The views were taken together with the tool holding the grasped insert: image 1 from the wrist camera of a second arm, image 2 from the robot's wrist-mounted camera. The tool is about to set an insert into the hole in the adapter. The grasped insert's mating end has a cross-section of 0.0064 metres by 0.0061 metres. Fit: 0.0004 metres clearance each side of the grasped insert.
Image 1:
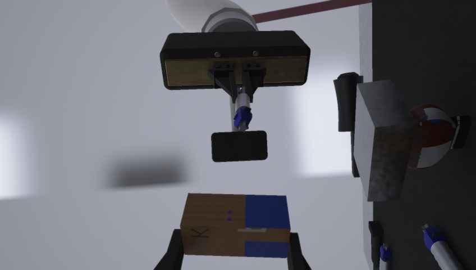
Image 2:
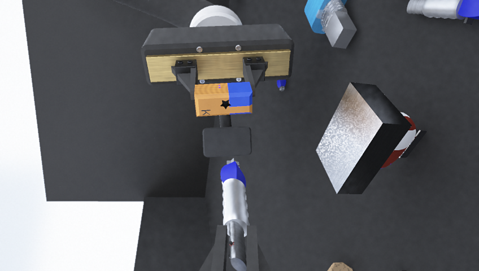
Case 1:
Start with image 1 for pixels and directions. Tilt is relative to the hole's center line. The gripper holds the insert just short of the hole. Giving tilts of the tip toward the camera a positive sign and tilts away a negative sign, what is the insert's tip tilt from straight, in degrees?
+3°
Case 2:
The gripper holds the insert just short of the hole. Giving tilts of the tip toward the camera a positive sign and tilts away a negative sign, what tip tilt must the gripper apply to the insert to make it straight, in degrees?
-3°
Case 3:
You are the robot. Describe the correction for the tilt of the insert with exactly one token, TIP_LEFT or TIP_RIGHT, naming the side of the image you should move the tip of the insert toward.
TIP_LEFT
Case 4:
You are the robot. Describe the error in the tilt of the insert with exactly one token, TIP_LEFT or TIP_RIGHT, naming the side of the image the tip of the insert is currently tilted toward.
TIP_RIGHT
